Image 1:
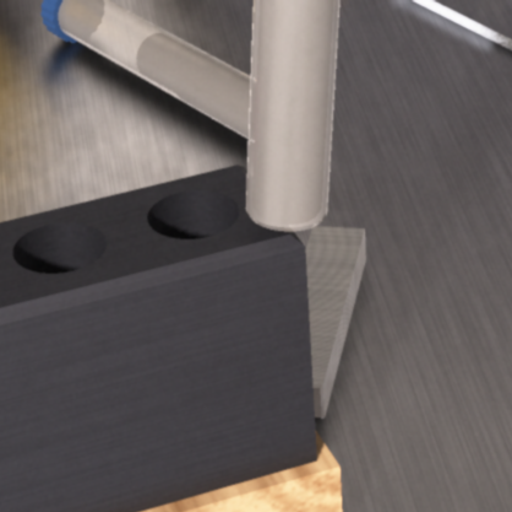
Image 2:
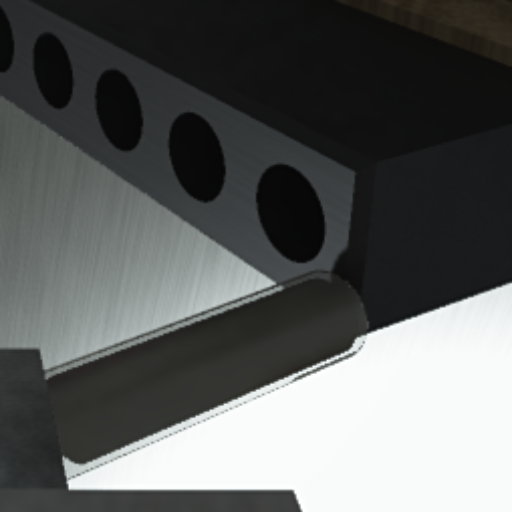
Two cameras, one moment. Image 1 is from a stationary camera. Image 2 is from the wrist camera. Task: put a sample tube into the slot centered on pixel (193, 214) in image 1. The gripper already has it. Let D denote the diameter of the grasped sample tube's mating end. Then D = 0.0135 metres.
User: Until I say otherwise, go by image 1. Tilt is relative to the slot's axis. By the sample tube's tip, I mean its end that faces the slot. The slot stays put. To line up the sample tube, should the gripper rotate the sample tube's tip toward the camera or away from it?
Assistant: Rotate the tip 5.4° away from the camera.

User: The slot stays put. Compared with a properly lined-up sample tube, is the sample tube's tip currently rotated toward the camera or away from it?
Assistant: The tip is rotated 5.4° toward the camera.

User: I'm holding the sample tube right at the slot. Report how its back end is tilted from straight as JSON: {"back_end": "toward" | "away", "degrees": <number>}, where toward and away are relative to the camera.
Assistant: {"back_end": "away", "degrees": 5.4}

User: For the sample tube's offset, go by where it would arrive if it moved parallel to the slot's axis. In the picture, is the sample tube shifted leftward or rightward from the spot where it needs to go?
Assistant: It's shifted rightward.

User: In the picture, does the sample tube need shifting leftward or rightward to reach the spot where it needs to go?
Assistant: It needs shifting leftward.

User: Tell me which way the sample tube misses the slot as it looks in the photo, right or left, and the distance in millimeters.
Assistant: Right, 15.5 millimeters

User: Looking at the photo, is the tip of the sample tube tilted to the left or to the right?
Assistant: To the left.

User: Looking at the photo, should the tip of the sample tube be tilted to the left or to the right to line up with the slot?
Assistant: To the right.

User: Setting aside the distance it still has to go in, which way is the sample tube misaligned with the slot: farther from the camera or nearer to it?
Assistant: Nearer

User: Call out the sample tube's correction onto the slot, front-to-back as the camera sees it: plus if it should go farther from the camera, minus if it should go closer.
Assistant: +5.6 mm

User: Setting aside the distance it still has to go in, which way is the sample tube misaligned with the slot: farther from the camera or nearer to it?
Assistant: Nearer
